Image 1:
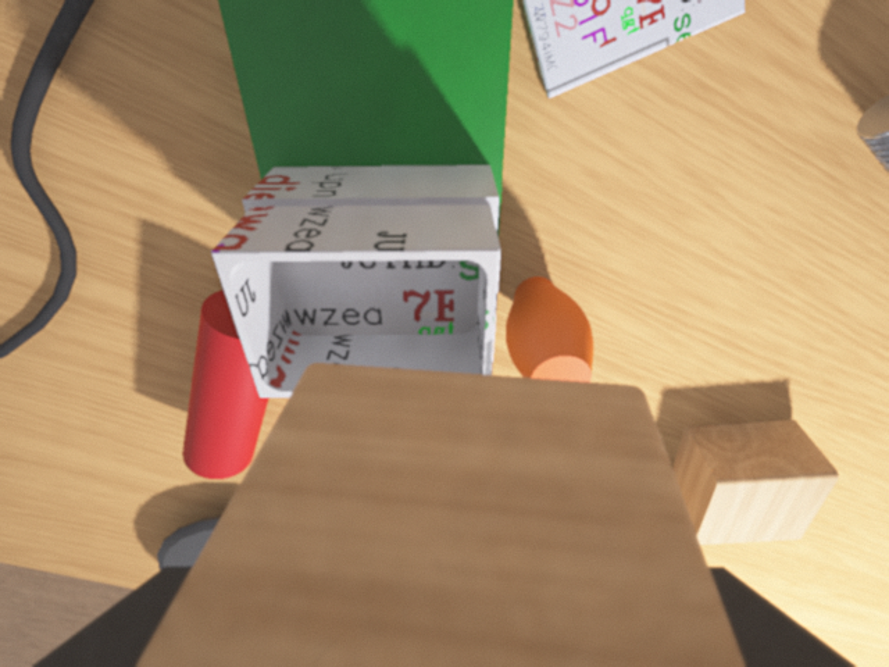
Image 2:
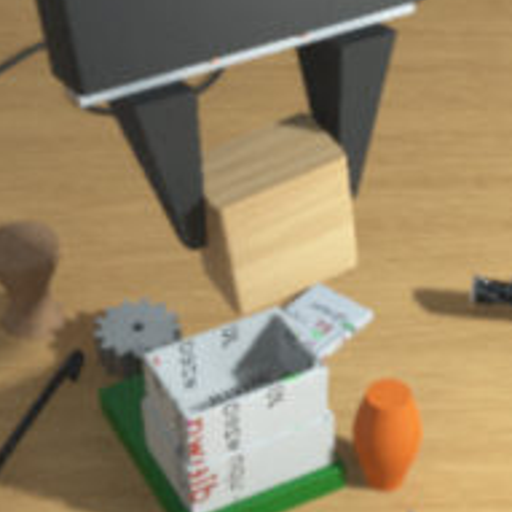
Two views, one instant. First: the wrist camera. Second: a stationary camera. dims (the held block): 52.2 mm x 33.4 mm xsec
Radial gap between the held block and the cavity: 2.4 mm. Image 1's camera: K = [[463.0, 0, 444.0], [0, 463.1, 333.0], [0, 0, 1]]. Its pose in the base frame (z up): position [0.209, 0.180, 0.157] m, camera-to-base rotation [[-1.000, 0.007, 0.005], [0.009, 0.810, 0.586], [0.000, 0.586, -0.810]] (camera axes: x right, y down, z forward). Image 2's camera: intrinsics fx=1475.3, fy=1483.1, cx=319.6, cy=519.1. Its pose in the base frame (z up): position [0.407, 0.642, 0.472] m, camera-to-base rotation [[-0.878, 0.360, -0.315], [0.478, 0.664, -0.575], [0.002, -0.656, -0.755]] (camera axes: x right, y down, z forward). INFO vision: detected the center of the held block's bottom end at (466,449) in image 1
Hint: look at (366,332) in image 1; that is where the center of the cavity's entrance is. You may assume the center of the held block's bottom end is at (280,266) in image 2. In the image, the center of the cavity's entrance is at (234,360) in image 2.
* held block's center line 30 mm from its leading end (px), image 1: (448,646)
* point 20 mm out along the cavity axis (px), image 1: (352,390)
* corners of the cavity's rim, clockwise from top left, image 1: (223,261), (489,259), (482,390), (265,392)
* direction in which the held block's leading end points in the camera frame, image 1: [0.11, -0.56, 0.82]
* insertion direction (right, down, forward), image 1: [0.00, -0.59, 0.81]
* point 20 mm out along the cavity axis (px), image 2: (232,322)
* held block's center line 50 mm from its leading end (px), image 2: (262,160)
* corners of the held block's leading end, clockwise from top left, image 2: (201,268), (319,217), (359,264), (238,318)
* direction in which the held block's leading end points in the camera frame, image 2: [0.11, 0.63, 0.77]
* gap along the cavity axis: 37.4 mm
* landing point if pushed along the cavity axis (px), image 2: (281,339)
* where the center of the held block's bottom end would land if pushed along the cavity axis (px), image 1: (460,324)
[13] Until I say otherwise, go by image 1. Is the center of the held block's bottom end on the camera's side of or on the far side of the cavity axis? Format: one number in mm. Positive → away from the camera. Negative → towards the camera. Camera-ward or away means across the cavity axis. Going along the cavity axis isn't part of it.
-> -5.1
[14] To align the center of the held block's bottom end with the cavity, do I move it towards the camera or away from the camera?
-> away
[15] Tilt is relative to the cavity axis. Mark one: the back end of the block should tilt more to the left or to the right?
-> right
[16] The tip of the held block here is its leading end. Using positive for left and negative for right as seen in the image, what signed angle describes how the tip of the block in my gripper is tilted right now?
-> -6°
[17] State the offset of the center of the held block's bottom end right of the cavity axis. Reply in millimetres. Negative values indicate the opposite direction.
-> 22.1
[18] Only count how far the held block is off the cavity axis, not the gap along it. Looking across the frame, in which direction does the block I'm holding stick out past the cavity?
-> To the right.
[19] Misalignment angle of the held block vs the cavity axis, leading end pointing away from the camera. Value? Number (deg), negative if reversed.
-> 1
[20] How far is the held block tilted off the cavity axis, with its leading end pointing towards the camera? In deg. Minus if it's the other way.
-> -1
